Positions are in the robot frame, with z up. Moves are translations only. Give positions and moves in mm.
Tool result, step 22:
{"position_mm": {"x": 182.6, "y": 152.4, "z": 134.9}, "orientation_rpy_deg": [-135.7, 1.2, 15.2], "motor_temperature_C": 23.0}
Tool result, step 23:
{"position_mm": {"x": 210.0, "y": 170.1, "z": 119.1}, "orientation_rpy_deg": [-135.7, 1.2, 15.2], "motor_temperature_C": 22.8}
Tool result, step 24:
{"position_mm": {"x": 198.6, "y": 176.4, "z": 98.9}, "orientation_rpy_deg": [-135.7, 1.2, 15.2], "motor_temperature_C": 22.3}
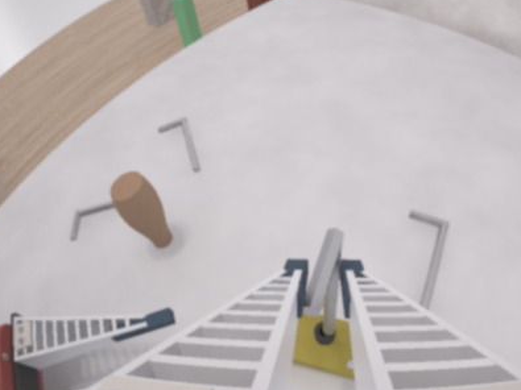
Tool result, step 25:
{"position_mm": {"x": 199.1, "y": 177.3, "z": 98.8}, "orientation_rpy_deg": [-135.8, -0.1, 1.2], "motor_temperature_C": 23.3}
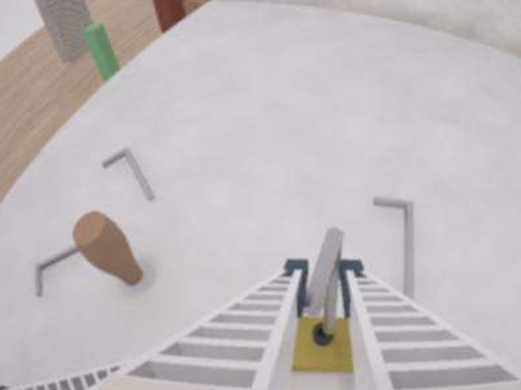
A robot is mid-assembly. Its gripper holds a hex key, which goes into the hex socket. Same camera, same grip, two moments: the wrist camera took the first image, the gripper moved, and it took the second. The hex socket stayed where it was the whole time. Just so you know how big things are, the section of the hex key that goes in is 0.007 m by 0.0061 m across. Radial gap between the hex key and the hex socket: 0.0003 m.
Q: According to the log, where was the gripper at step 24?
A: {"x": 198.6, "y": 176.4, "z": 98.9}
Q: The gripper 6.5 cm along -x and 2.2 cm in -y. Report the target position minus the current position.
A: {"x": -65.0, "y": -22.0, "z": 0.0}
